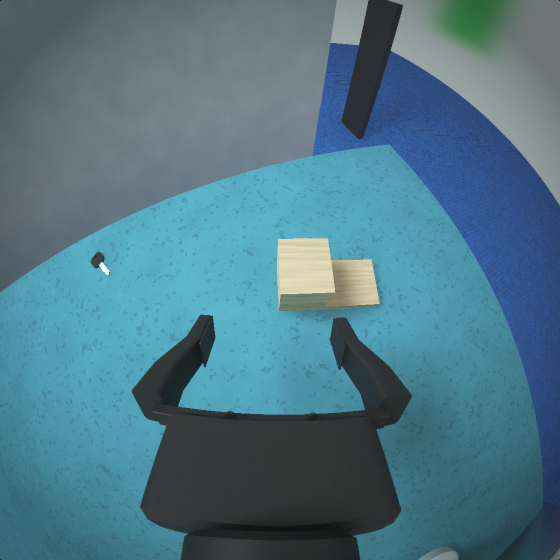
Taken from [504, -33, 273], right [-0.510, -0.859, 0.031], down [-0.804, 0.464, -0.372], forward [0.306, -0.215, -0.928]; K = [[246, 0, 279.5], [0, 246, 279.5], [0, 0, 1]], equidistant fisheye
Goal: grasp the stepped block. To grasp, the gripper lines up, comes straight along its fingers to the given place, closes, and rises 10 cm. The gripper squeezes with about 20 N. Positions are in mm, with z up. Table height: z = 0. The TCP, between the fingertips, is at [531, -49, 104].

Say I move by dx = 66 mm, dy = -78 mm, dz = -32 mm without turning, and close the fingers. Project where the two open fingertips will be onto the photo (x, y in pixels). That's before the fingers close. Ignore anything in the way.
[265, 233] and [349, 236]

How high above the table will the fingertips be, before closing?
72 mm

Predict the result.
The fingers miss it, and close on air.
